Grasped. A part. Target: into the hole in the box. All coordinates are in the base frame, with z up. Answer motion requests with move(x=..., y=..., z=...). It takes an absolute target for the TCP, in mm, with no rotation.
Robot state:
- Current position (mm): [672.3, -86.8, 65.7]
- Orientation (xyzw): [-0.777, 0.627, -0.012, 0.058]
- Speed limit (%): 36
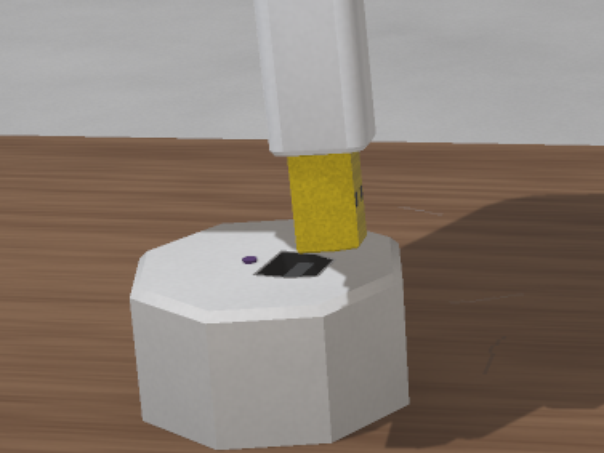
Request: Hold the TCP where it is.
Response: move(x=672.3, y=-86.8, z=65.7)
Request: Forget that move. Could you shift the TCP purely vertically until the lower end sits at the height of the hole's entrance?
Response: move(x=672.3, y=-86.8, z=56.0)
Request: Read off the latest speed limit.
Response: 36%
